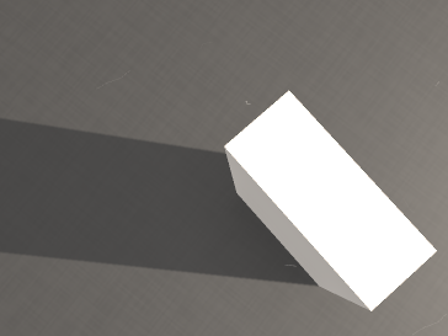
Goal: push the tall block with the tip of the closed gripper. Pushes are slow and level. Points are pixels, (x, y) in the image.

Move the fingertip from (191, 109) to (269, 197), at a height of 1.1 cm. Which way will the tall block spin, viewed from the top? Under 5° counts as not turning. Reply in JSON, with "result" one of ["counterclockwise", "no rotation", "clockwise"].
{"result": "no rotation"}
